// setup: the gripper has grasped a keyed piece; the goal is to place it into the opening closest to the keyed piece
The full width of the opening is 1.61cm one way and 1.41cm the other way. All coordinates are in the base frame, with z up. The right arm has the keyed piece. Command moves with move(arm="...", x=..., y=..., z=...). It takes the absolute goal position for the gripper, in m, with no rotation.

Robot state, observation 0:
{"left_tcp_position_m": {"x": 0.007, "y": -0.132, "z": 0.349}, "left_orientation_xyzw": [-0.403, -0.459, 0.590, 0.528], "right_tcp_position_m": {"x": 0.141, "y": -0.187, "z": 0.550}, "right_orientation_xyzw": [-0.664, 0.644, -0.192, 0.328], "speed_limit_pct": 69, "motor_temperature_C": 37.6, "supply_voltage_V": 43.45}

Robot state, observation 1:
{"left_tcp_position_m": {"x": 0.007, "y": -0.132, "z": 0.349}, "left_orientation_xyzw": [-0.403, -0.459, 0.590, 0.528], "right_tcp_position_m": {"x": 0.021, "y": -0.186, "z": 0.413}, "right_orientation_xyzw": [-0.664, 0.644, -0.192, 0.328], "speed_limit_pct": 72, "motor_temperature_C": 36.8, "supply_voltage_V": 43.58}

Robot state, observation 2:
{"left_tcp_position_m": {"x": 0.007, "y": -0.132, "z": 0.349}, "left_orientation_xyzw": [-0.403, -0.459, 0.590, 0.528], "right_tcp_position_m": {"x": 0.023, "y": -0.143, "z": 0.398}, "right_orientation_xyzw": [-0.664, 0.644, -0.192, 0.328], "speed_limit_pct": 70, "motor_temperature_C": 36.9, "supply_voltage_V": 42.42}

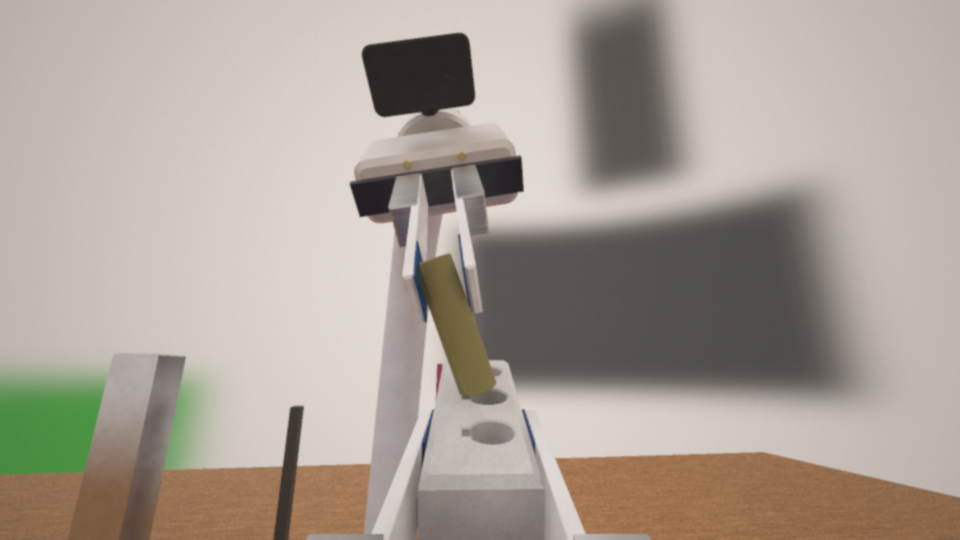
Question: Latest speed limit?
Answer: 70%
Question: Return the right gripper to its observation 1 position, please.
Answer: move(arm="right", x=0.021, y=-0.186, z=0.413)
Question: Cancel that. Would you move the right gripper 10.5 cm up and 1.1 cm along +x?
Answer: move(arm="right", x=0.034, y=-0.143, z=0.503)
